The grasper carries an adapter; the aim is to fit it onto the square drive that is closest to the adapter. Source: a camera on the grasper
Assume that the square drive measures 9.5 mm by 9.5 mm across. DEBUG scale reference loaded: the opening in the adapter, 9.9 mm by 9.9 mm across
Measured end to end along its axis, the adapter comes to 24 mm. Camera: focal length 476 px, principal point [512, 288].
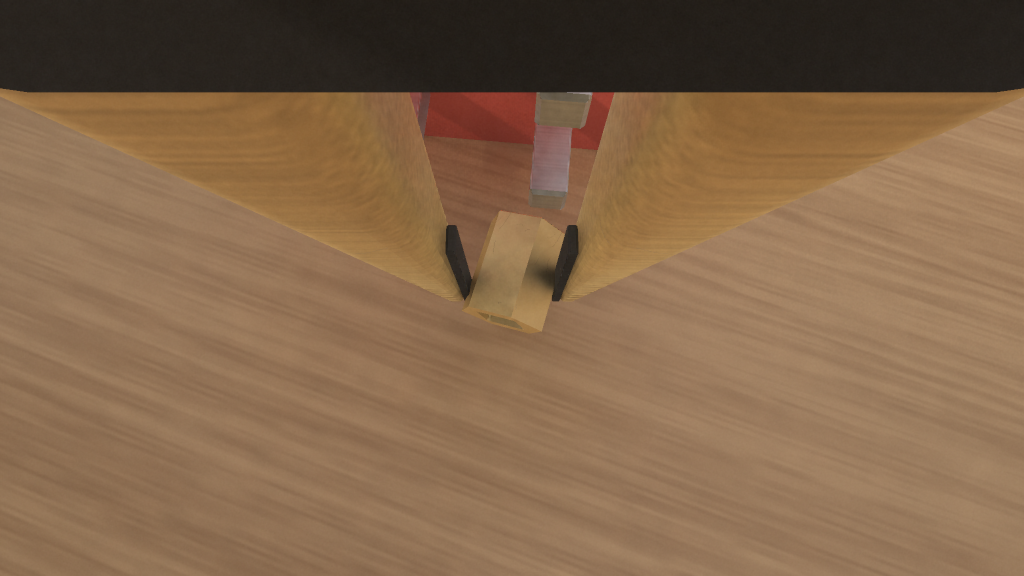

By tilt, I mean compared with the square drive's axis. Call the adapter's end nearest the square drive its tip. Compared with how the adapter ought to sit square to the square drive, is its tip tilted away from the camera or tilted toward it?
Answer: Toward it
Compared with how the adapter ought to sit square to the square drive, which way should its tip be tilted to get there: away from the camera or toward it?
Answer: Away from the camera
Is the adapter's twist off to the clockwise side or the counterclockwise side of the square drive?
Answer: counterclockwise
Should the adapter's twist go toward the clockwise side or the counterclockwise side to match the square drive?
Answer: clockwise
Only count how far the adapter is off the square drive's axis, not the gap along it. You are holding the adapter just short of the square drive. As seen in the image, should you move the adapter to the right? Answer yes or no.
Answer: Yes
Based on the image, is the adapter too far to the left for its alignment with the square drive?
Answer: Yes
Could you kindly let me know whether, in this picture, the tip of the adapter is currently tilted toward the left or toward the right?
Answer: The tip is tilted toward the right.
